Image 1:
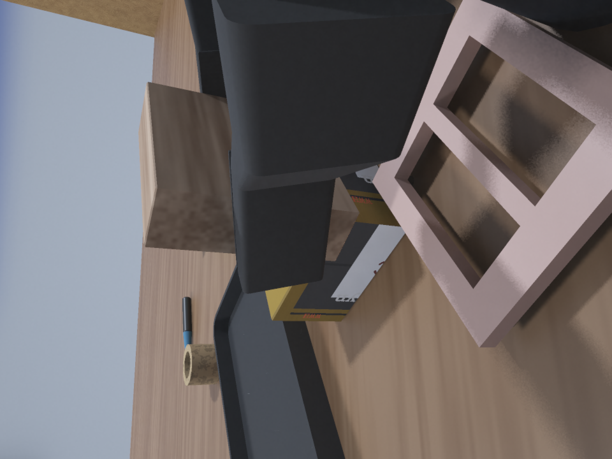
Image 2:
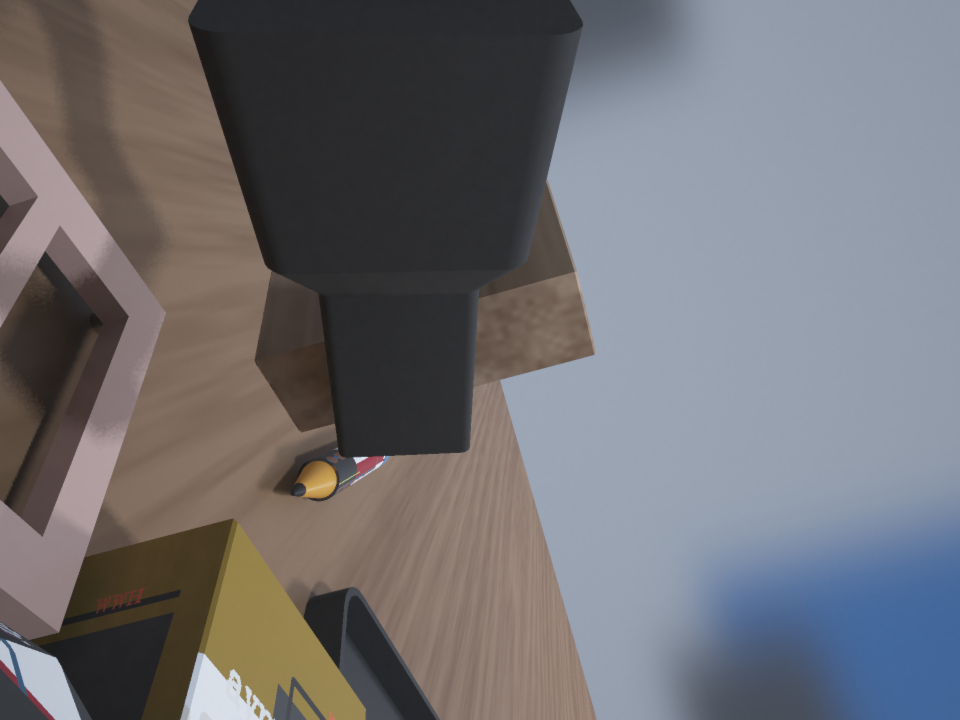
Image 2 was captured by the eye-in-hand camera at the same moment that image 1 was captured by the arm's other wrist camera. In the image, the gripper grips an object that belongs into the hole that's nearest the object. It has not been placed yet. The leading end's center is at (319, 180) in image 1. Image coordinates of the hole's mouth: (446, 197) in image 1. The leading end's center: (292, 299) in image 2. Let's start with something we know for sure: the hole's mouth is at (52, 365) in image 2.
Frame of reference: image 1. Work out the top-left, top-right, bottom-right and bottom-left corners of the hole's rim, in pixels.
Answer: (423, 121), (520, 226), (473, 289), (394, 177)

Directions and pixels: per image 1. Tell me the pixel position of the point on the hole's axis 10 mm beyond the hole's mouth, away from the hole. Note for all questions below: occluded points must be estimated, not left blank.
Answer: (419, 193)

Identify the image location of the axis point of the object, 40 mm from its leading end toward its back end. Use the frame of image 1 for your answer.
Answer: (161, 157)

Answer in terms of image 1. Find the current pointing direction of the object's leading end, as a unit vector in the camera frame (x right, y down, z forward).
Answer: [0.90, 0.09, 0.42]

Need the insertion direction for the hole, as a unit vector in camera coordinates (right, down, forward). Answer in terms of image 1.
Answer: [0.90, 0.09, 0.42]

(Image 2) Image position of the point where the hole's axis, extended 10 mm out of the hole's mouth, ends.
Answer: (107, 349)

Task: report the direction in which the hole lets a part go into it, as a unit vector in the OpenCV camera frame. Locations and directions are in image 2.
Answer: [-0.96, 0.26, 0.11]

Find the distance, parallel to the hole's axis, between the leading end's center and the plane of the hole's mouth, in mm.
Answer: 41.8 mm

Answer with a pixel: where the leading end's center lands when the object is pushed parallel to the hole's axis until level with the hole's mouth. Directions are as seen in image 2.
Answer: (54, 368)

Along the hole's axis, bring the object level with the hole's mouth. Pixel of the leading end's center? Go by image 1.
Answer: (445, 199)

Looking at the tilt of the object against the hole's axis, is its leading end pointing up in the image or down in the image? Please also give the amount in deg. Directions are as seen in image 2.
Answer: up, 0.3 deg

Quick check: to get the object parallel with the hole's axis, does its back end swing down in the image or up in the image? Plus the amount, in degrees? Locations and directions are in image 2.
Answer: up, 0.3 deg

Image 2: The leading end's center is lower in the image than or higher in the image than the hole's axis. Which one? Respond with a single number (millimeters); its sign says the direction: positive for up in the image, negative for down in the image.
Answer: -0.5

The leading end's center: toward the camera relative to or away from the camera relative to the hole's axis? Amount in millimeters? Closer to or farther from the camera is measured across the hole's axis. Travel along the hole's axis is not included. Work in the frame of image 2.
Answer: away, 0.3 mm

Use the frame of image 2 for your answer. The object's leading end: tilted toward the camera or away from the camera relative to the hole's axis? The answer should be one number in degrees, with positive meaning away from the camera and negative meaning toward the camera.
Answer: 0.3

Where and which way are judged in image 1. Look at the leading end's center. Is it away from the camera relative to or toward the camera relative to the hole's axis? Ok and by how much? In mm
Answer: away, 0.3 mm
